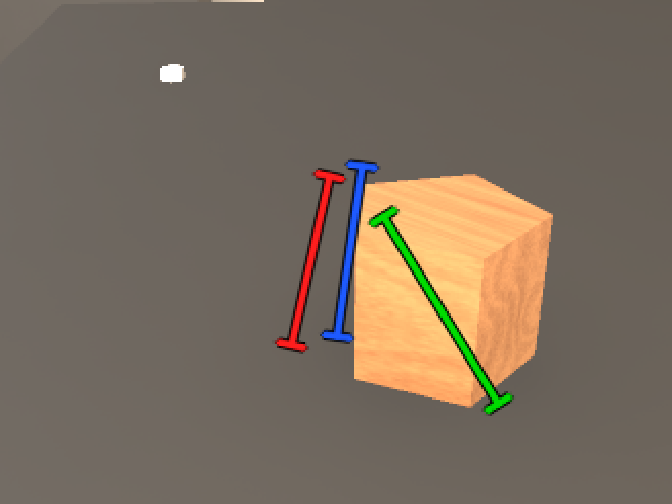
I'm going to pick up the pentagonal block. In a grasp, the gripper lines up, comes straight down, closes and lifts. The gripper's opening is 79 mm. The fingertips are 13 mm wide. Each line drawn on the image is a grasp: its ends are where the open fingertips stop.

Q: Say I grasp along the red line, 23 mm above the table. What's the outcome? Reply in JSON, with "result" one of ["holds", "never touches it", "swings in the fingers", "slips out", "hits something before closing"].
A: {"result": "never touches it"}
